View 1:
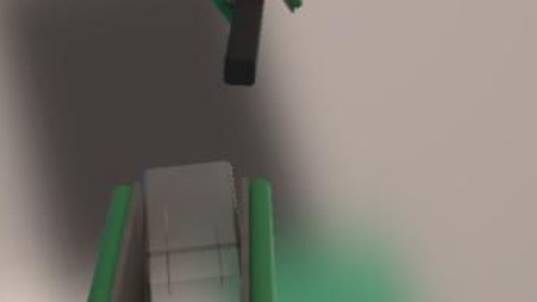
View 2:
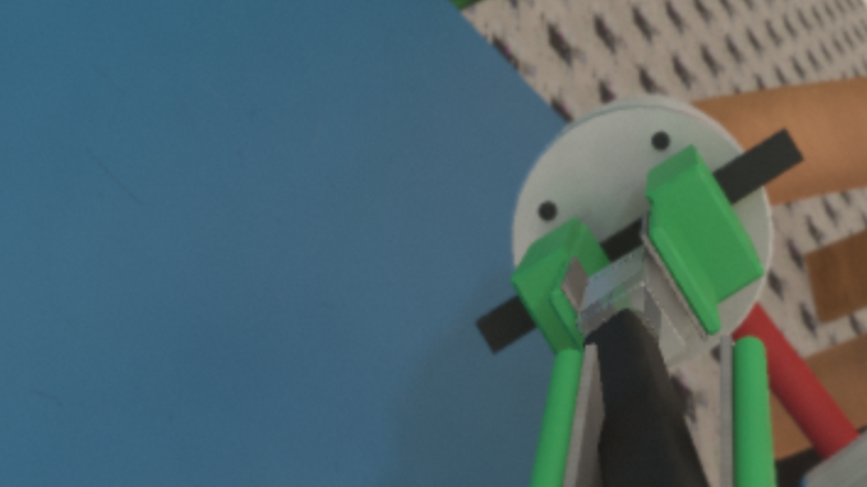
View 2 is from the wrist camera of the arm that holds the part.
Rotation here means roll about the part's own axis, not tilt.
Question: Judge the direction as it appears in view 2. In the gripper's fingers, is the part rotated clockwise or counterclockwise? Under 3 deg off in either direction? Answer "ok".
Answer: Counterclockwise

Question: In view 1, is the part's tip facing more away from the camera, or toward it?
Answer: Toward

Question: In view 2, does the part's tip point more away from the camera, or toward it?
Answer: Away
